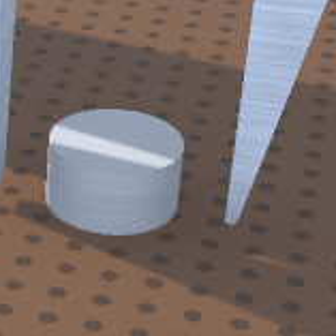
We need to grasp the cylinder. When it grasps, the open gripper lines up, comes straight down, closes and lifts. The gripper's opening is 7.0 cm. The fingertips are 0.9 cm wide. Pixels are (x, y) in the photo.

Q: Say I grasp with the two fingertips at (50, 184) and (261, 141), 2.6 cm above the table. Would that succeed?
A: No.
